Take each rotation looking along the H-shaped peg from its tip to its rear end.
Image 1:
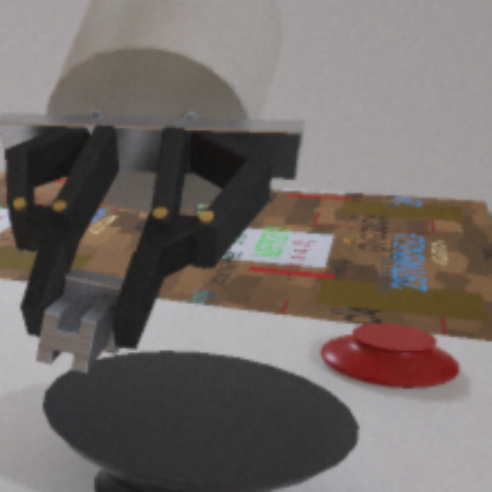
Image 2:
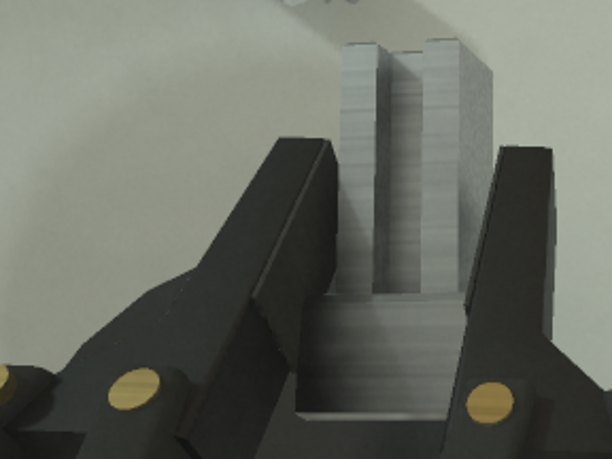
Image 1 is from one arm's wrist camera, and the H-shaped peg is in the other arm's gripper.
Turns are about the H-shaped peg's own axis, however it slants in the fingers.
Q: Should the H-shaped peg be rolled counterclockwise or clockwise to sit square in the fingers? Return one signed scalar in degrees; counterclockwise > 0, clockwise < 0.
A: +6.1
